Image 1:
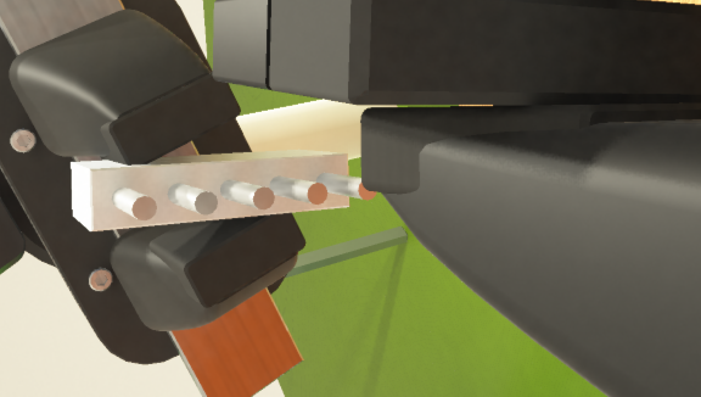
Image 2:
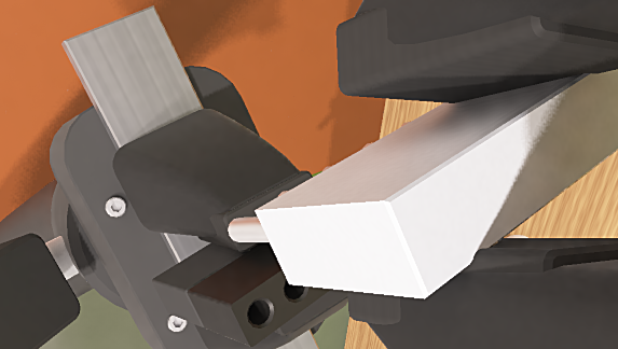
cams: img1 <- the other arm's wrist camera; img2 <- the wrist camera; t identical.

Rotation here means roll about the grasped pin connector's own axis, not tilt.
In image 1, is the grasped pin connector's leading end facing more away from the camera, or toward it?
Toward
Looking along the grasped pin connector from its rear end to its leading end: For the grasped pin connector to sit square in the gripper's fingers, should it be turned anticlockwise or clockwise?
Clockwise
